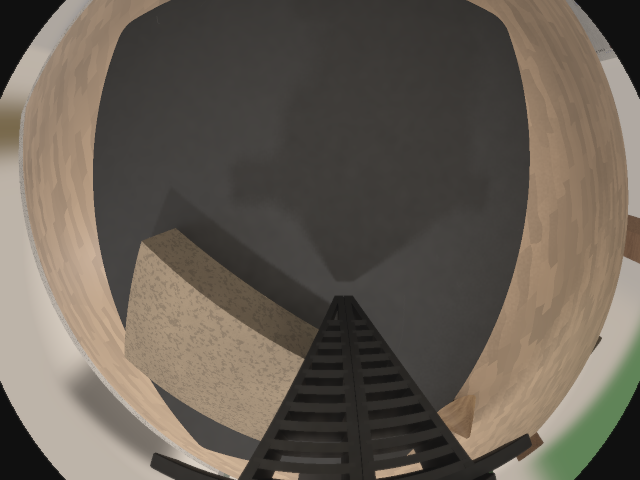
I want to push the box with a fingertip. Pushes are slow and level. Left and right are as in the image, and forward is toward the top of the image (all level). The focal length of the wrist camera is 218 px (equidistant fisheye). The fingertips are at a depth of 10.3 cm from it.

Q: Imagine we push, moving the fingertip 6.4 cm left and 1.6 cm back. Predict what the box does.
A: It slides, and turns counterclockwise by about 20° (seen from above).

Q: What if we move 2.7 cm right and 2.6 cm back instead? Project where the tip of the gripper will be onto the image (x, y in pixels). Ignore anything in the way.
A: (388, 336)
